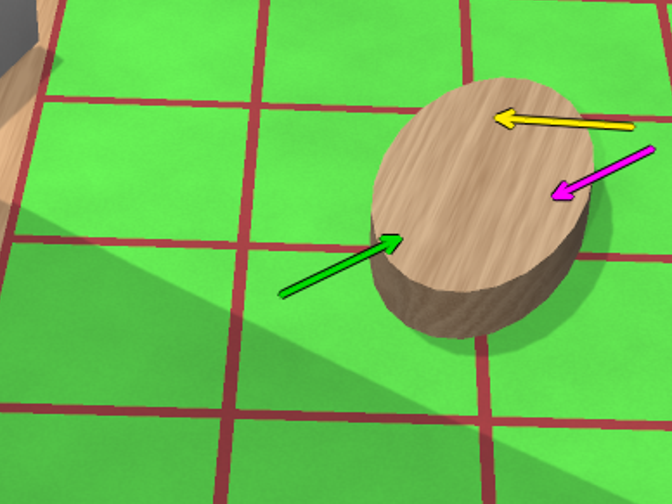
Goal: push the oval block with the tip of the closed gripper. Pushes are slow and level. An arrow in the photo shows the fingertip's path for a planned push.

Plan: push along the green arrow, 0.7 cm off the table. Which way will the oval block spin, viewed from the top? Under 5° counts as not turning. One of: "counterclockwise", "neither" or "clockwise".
neither
